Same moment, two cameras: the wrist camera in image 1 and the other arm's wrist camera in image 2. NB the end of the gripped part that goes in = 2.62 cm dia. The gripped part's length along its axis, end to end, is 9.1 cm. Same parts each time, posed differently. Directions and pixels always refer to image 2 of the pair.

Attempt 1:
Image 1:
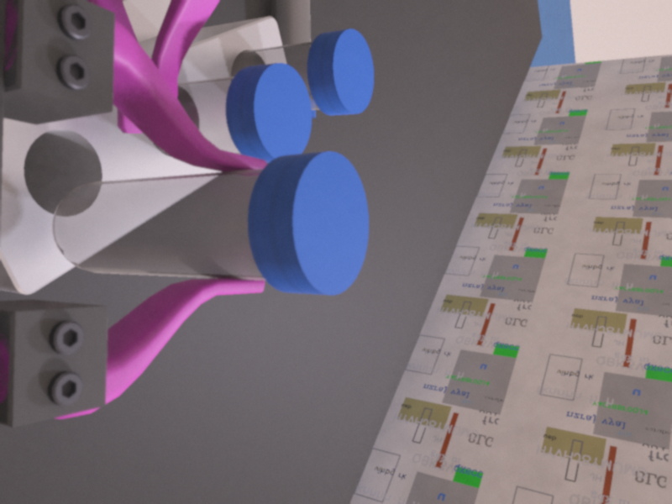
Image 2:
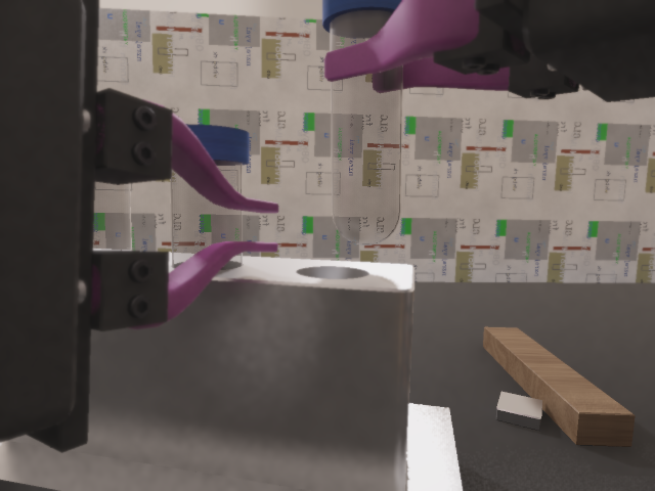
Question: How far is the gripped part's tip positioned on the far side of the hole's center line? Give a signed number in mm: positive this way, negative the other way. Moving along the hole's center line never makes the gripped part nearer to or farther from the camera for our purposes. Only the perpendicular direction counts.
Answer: 11.6
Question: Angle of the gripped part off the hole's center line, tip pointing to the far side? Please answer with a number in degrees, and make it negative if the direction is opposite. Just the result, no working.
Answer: 3
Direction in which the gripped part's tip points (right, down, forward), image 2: [0.01, 0.99, 0.16]

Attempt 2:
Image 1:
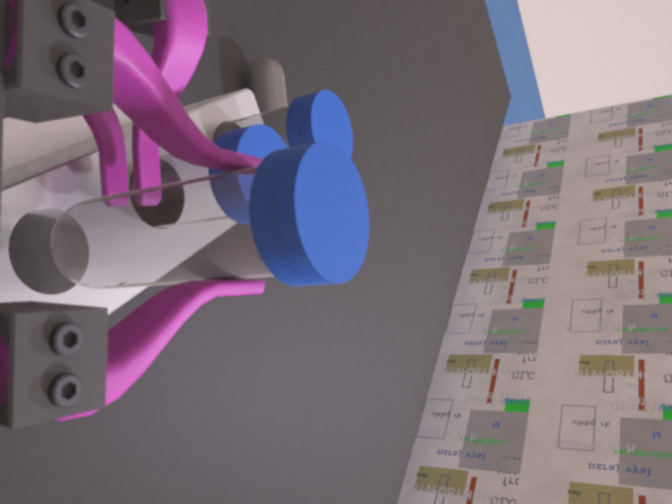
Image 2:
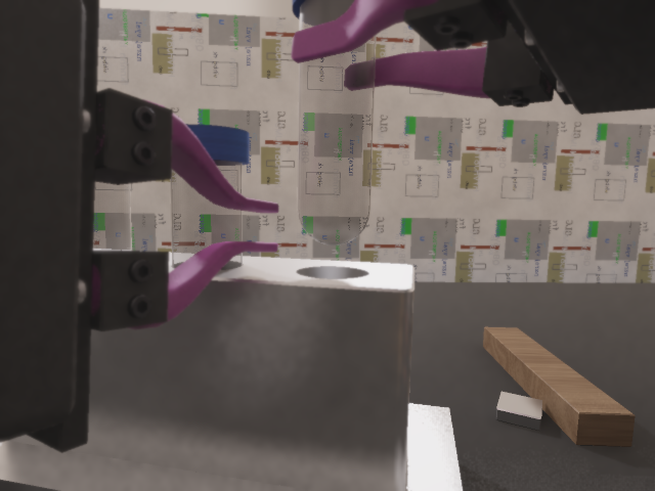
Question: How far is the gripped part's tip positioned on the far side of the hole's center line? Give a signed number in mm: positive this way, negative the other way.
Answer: -0.1
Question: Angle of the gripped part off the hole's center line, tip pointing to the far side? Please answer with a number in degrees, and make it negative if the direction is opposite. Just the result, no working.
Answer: 0
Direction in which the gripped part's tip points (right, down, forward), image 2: [-0.02, 0.99, 0.11]

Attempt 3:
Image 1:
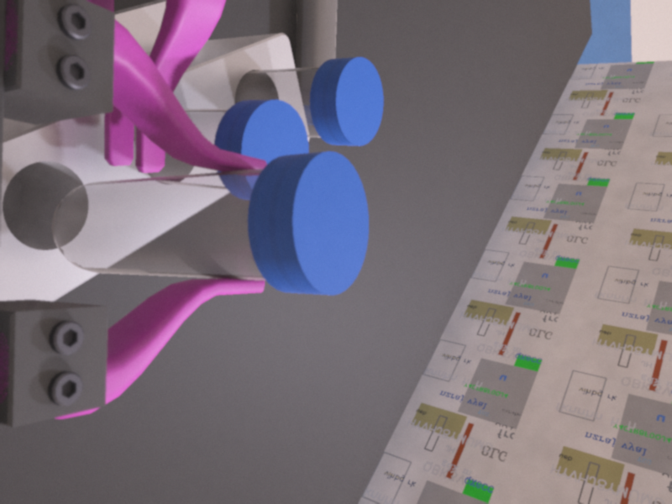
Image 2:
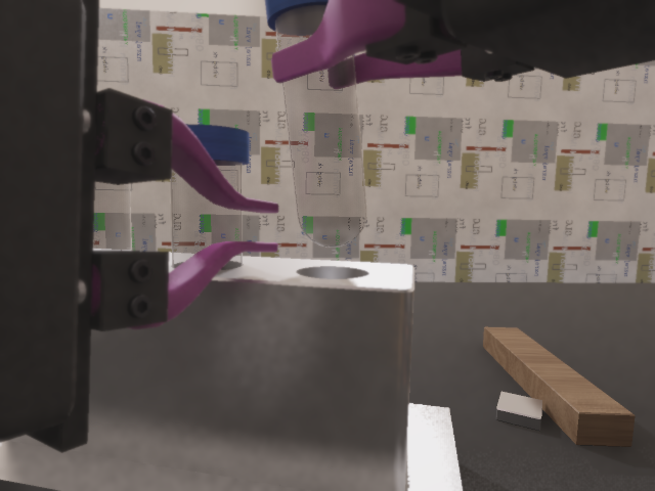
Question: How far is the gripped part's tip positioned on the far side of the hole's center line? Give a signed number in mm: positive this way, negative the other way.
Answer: 6.6
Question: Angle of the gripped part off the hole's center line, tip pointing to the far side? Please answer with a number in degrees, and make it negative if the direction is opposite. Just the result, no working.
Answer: 3
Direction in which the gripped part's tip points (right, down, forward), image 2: [0.10, 0.98, 0.17]
